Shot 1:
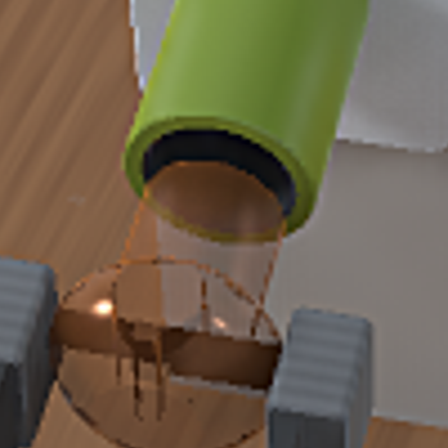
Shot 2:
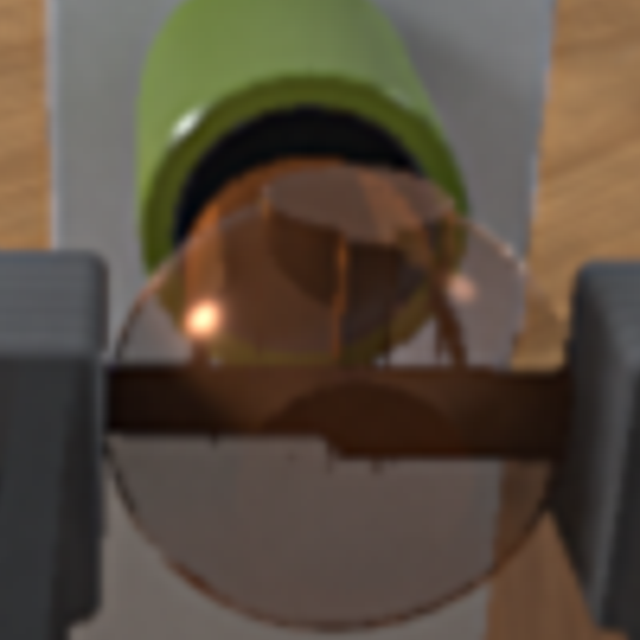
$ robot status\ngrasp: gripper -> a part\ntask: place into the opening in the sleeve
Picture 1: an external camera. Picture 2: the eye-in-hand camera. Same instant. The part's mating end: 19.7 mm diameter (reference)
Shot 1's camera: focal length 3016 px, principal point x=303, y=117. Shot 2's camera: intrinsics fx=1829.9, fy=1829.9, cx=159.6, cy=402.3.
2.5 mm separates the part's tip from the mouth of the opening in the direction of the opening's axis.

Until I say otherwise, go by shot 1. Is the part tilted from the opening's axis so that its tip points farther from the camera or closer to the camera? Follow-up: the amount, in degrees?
1° farther
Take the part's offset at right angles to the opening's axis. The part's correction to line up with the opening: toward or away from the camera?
Toward
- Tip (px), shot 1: x=216, y=207
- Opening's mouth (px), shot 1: x=218, y=181
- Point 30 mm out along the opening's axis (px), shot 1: x=164, y=355
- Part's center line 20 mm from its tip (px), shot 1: x=179, y=321
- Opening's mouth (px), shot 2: x=304, y=232
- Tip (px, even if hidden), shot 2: x=306, y=273
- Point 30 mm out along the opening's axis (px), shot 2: x=340, y=395
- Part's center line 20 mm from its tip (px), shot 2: x=329, y=376
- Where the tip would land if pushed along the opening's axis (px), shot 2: x=304, y=261
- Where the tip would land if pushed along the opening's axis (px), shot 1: x=220, y=194
